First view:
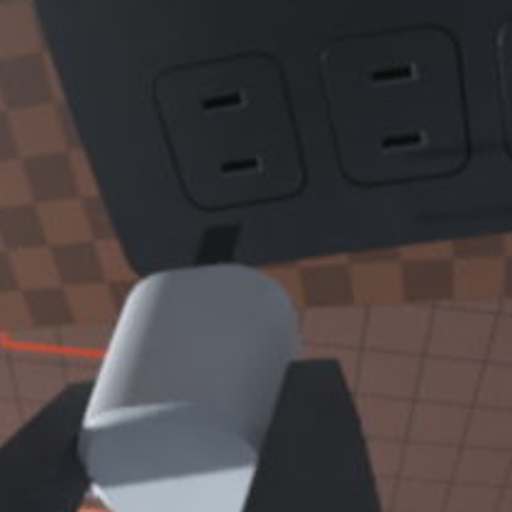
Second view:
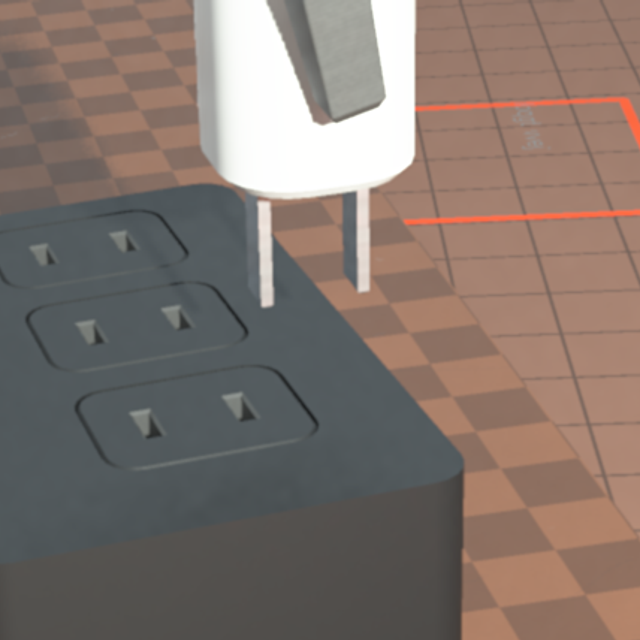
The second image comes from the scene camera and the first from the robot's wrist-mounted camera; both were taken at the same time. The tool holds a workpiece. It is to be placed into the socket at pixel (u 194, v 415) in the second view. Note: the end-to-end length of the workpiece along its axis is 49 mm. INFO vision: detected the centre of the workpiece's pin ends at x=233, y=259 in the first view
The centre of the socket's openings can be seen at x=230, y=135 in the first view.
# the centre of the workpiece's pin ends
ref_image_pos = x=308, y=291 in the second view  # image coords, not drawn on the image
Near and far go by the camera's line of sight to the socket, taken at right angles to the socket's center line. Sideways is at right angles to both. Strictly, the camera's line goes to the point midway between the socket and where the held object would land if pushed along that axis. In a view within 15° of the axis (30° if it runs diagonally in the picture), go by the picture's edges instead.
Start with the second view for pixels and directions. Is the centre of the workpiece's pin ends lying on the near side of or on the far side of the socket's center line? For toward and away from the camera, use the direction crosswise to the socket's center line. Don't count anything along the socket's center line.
far side
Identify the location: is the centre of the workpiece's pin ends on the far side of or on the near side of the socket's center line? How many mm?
3.6 mm to the far side
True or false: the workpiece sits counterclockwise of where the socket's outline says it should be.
False.
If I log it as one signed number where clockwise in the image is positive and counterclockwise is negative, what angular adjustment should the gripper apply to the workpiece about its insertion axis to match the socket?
-3°
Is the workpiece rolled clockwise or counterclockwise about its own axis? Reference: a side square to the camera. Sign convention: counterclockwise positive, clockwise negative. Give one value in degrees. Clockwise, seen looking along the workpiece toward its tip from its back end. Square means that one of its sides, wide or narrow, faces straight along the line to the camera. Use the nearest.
16
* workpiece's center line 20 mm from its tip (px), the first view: x=213, y=335
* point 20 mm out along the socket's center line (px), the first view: x=209, y=193
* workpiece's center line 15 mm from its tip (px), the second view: x=306, y=182
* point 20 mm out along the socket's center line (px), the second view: x=187, y=275
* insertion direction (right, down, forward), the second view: [0.07, 0.88, 0.47]
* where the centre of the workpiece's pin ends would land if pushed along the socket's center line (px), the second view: x=310, y=398
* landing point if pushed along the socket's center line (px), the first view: x=246, y=211
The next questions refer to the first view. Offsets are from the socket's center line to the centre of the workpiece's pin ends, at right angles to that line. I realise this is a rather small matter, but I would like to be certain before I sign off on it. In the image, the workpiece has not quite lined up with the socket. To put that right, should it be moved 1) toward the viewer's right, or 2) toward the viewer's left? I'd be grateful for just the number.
2
